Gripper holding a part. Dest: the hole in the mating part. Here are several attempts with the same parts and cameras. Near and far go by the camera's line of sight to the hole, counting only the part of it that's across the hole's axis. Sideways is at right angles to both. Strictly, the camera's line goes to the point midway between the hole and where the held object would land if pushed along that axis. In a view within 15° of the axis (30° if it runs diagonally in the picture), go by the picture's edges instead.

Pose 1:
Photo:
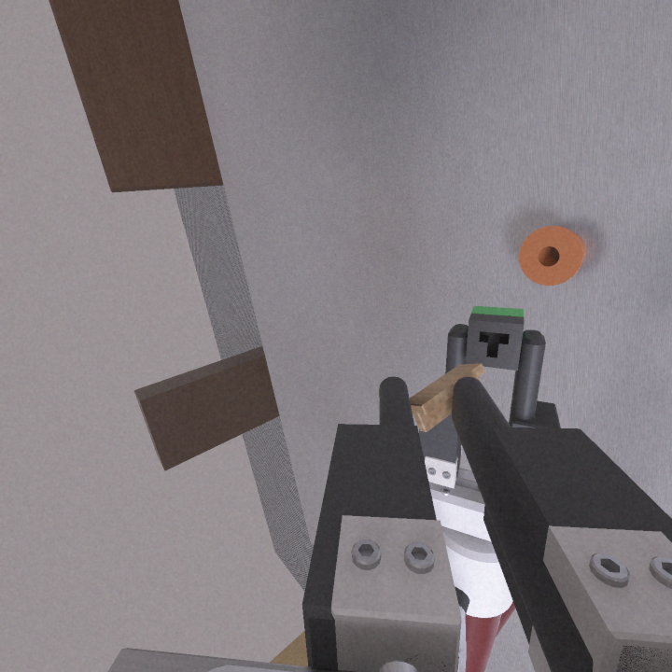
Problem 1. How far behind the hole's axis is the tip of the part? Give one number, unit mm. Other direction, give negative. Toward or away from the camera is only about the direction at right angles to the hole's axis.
+2.6
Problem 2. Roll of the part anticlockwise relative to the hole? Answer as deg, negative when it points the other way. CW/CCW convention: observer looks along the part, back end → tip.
+25
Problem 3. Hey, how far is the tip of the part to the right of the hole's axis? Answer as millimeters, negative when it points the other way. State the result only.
-4.6
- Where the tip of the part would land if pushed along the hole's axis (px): [481, 348]
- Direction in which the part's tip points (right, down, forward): [0.80, -0.38, 0.47]

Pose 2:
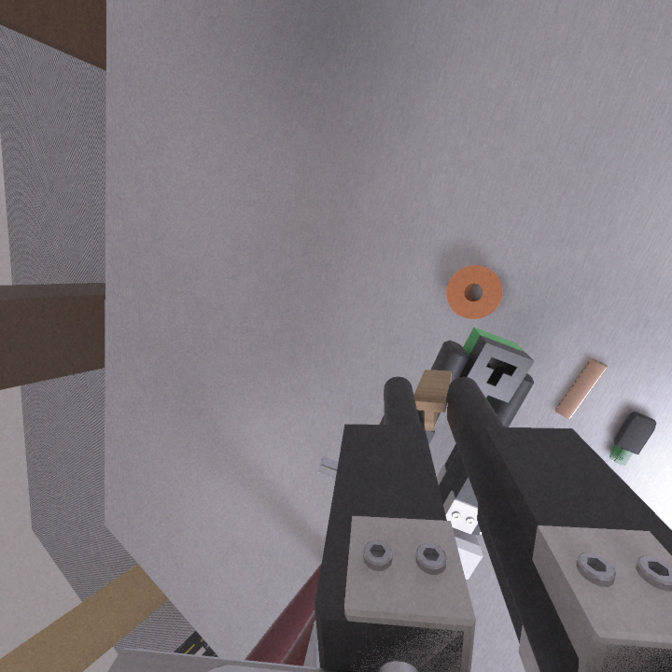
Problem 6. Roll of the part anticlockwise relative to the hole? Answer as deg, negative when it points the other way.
+25
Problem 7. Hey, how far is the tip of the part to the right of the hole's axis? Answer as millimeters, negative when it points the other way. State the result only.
-24.8
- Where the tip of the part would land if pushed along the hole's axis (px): [434, 370]
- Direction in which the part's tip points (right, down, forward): [0.36, -0.21, 0.91]

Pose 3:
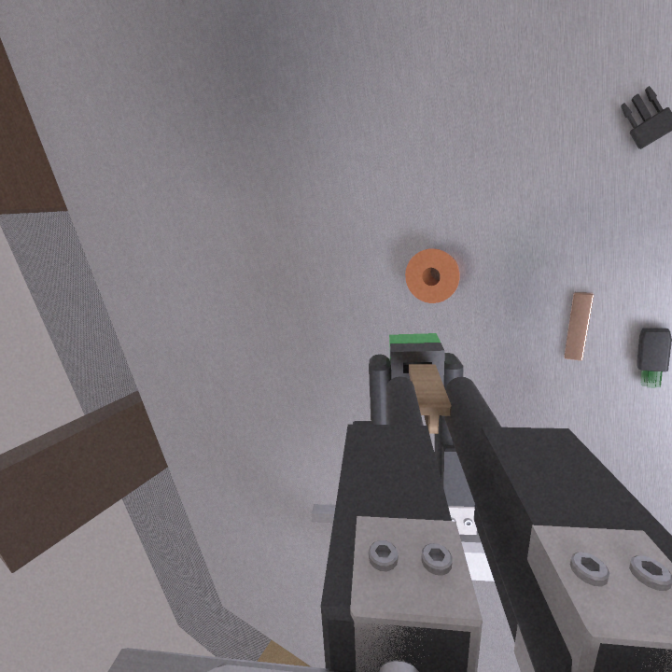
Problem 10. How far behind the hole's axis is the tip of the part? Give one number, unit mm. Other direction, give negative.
-0.6
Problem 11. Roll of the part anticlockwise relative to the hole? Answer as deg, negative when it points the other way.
-1
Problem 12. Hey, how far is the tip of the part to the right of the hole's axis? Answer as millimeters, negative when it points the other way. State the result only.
+1.7
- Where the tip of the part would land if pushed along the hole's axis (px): [420, 373]
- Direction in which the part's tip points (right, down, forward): [0.11, -0.34, 0.94]

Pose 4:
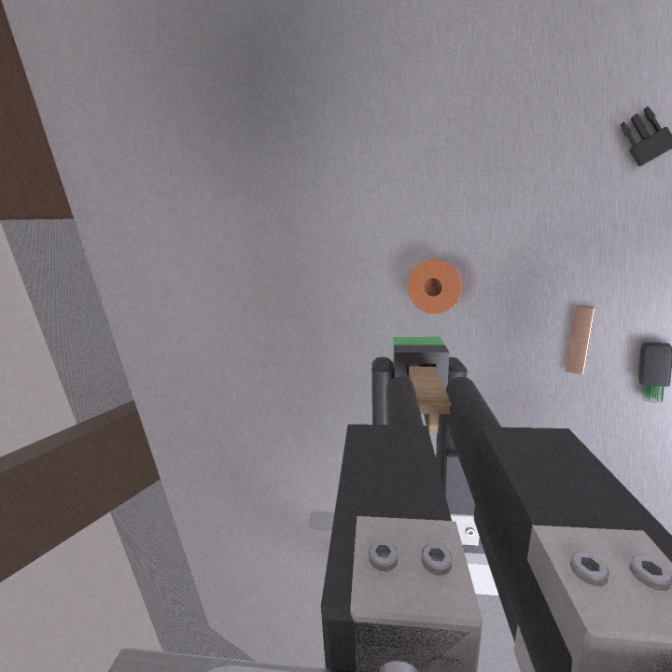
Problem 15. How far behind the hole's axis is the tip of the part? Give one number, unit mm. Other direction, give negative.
0.0
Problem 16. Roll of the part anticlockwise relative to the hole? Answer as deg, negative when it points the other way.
0
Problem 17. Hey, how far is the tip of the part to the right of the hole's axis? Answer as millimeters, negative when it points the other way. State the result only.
0.0
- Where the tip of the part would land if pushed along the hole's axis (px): [421, 376]
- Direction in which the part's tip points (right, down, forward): [0.11, -0.29, 0.95]
